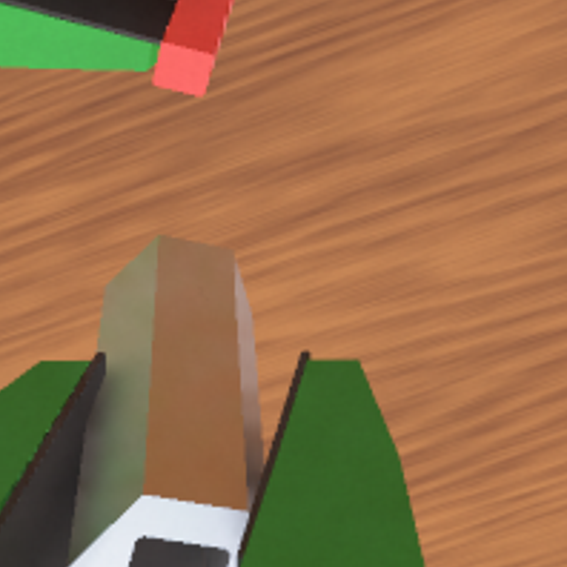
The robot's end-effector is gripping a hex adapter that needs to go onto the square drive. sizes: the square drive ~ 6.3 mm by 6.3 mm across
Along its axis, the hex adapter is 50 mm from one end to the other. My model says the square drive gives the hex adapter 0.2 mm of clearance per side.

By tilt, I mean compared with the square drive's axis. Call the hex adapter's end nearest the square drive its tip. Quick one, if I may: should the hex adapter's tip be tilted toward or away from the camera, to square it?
Toward
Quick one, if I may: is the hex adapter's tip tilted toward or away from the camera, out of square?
Away
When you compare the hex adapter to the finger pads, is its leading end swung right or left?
Left
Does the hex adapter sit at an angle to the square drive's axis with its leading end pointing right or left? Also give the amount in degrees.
Left, 5.1 deg
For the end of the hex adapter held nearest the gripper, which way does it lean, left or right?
right
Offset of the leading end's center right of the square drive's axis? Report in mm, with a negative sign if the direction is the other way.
7.1
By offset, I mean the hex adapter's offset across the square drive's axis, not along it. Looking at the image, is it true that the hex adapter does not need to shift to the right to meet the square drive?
Yes
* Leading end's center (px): (179, 299)
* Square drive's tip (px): (182, 69)
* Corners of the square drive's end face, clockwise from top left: (161, 41), (213, 54), (203, 97), (152, 84)
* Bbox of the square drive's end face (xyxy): [152, 41, 213, 97]
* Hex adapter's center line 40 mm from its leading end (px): (174, 511)
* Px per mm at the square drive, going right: 8.4
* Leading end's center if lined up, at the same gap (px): (108, 282)
